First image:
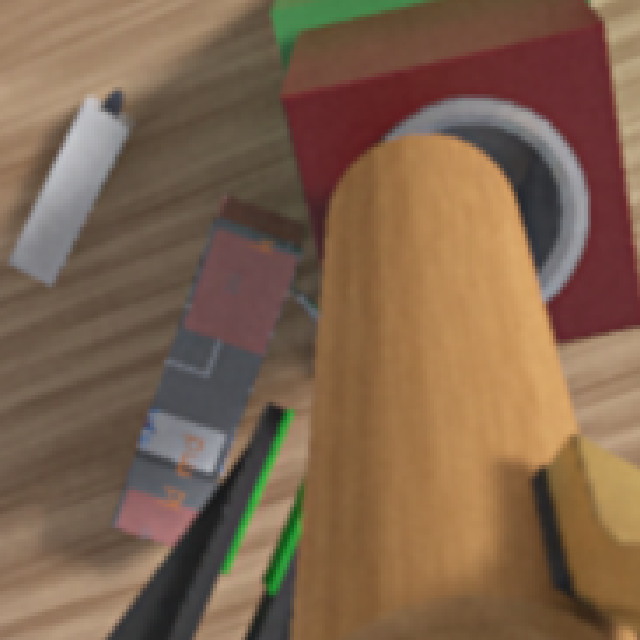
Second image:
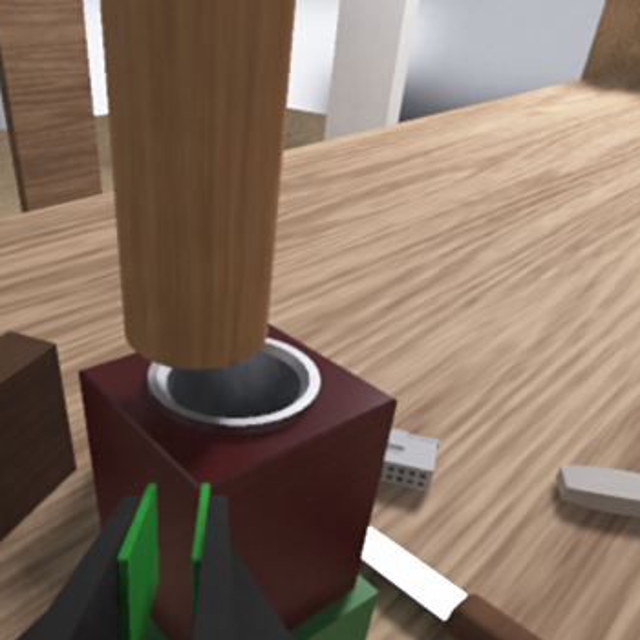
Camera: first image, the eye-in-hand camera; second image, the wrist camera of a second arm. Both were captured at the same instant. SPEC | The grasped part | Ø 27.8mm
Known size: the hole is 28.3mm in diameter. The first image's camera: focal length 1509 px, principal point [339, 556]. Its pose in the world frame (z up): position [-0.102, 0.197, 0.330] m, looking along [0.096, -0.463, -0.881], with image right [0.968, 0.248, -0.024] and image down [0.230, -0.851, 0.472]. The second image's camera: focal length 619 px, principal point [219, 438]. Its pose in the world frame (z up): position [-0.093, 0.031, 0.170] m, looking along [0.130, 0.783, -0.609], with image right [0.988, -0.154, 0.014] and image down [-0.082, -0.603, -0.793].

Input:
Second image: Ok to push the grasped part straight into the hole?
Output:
Not yet. Move the grasped part 8 mm right and 2 mm farther from the camera. Then guide it straight in.
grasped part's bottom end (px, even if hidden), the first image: [422, 226]
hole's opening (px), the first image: [470, 220]
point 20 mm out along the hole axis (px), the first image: [478, 259]
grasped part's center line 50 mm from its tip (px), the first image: [434, 356]
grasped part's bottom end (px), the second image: [196, 336]
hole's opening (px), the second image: [233, 374]
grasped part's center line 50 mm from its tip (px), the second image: [198, 33]
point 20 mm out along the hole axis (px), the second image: [236, 283]
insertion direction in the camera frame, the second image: [-0.01, 0.79, 0.61]
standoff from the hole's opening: 10 mm
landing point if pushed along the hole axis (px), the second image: [196, 377]
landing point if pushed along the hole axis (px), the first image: [420, 209]

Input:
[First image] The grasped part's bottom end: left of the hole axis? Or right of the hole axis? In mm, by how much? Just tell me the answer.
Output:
left, 7 mm

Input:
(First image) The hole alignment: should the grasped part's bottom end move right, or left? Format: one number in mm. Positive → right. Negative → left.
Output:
7
